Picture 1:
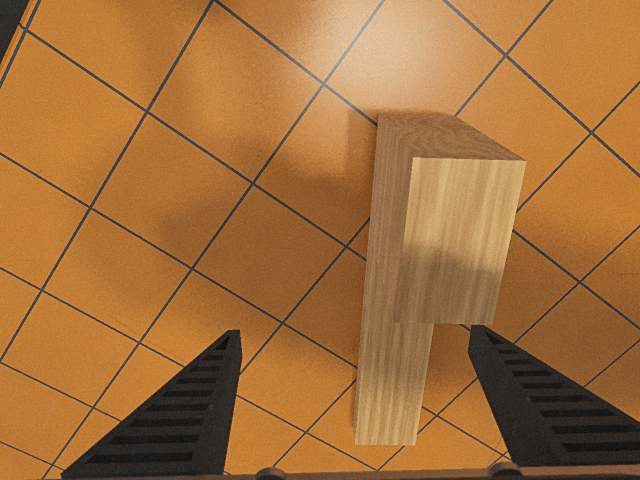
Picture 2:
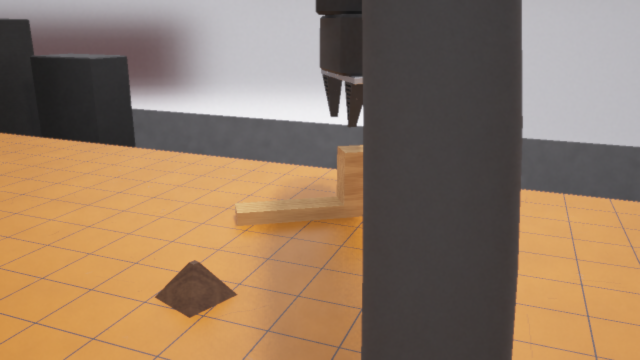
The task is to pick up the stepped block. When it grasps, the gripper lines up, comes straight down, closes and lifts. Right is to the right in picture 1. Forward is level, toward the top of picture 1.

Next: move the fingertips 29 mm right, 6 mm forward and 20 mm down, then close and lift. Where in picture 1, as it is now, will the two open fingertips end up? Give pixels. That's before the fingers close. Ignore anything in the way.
[352, 283] and [552, 279]

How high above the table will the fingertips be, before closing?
71 mm

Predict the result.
The fingers miss it, and close on air.

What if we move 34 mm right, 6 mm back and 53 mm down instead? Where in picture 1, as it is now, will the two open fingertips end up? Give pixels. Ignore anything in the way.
[358, 266] and [517, 264]

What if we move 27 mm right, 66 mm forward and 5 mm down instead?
[357, 60] and [632, 57]

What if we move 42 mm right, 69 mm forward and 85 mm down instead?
[376, 35] and [537, 34]
